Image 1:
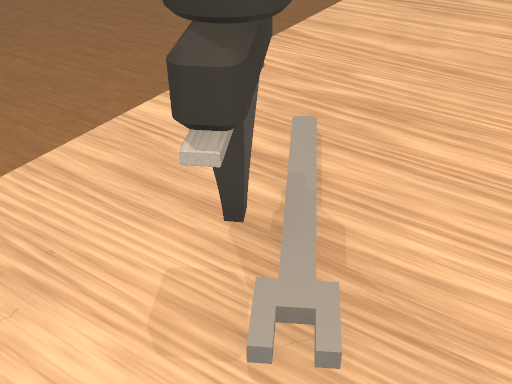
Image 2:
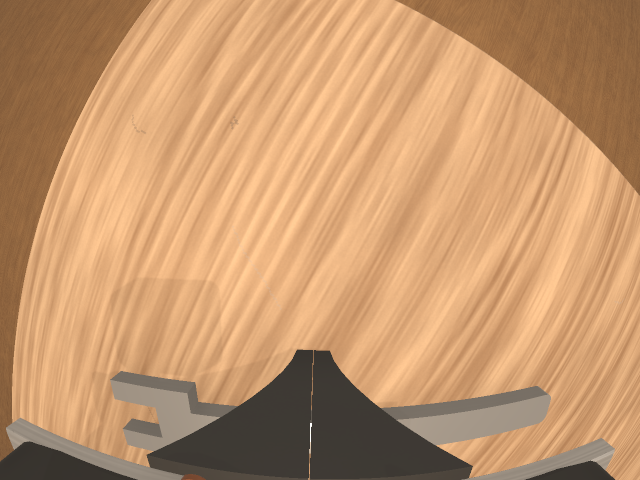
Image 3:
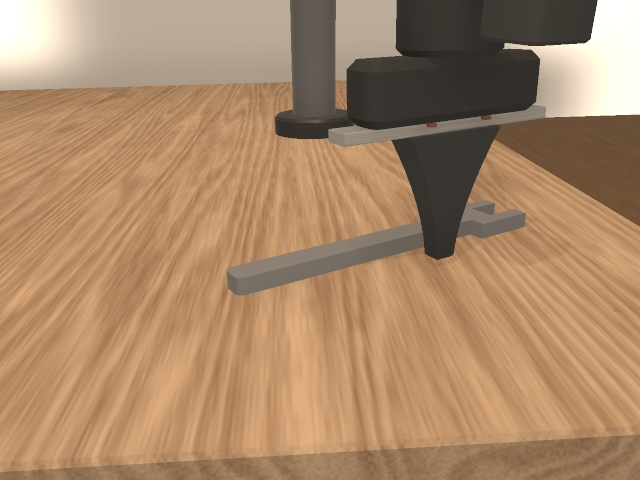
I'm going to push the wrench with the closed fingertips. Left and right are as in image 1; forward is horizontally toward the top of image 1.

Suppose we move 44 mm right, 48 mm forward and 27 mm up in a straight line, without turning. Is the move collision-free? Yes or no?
Yes
